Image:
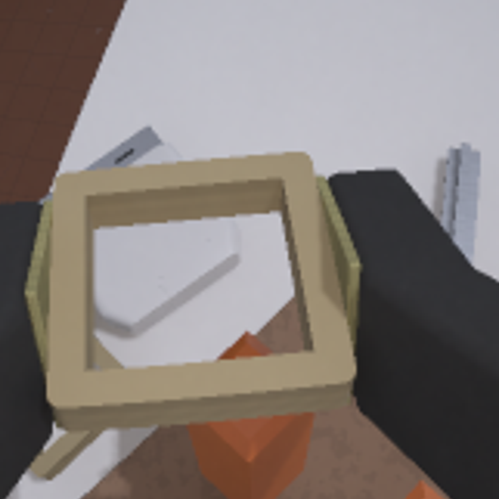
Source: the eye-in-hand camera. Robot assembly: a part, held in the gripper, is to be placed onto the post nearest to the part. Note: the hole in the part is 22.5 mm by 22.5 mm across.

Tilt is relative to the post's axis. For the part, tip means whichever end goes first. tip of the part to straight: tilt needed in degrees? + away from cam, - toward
+6°
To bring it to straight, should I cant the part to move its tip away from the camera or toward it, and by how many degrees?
Tip away from the camera, 6°
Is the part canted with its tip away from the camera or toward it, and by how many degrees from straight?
Tip toward the camera, 6°
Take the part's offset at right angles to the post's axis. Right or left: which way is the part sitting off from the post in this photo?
left
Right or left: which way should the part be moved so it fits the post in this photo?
right
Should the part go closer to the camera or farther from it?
Closer
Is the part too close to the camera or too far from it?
Too far
